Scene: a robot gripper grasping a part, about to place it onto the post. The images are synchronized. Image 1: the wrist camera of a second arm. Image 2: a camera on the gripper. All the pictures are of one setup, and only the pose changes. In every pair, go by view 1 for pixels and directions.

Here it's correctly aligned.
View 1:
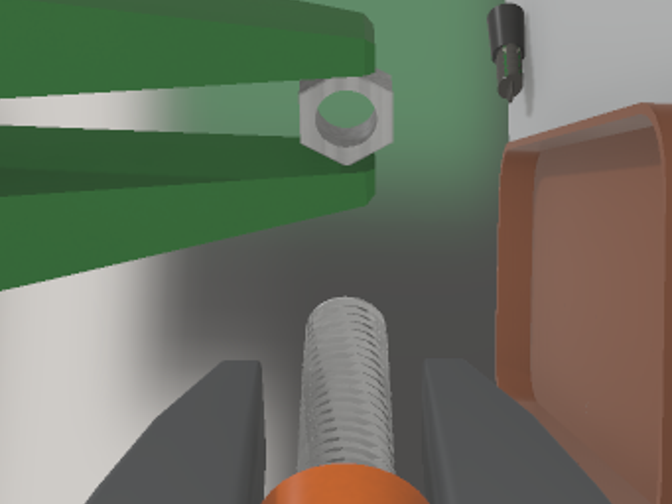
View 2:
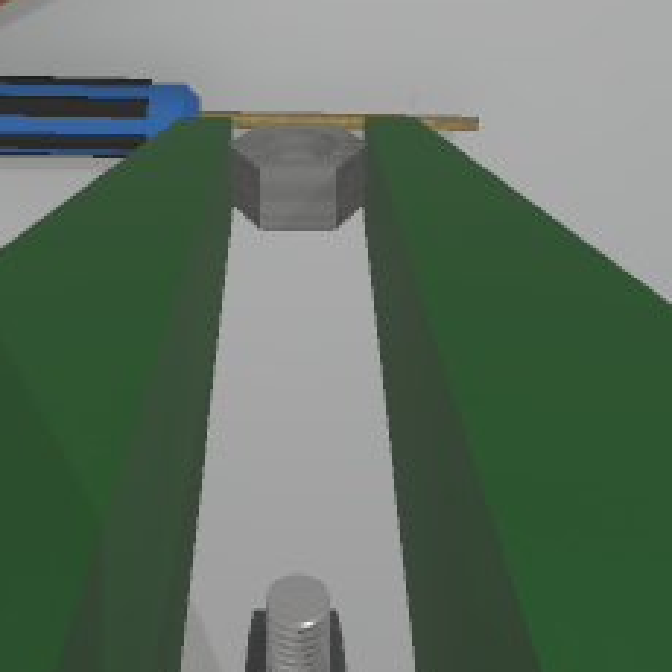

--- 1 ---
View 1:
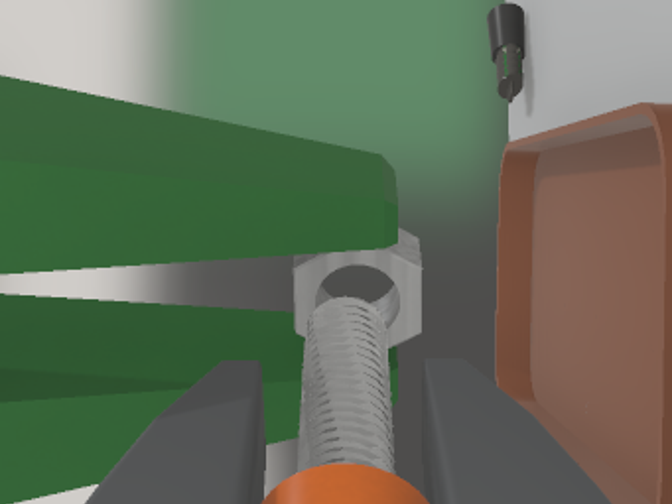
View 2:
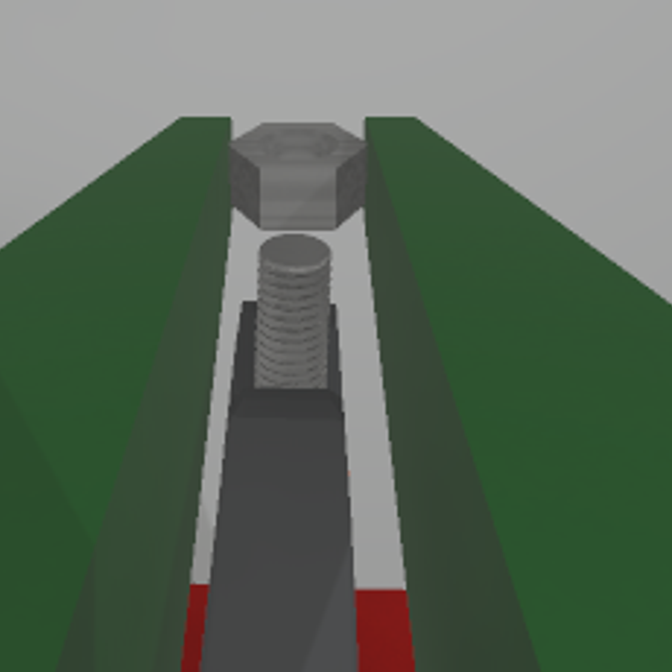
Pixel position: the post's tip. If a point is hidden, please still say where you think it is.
[345, 329]

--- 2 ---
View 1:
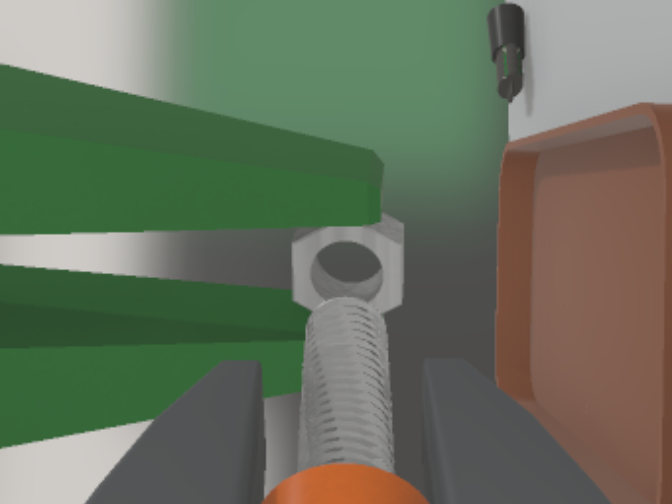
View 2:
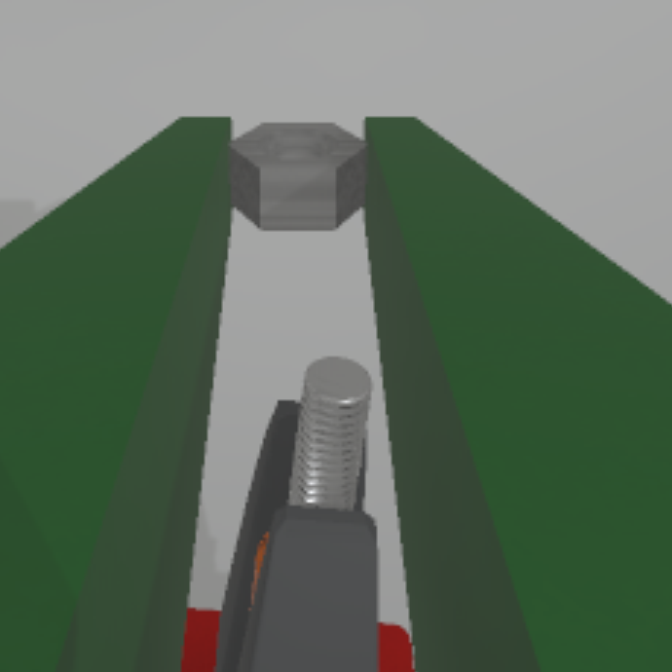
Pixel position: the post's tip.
[345, 329]

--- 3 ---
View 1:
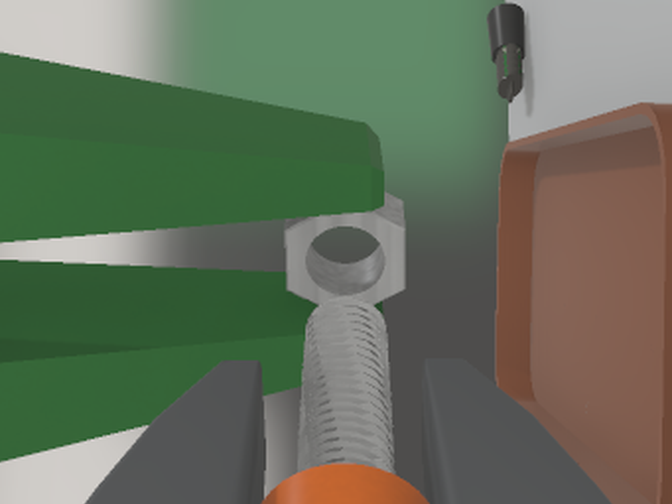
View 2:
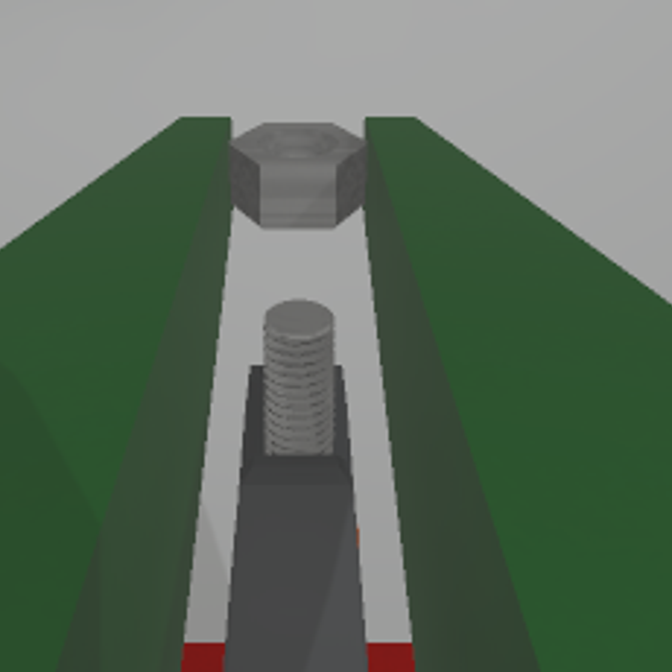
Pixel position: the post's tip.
[345, 329]
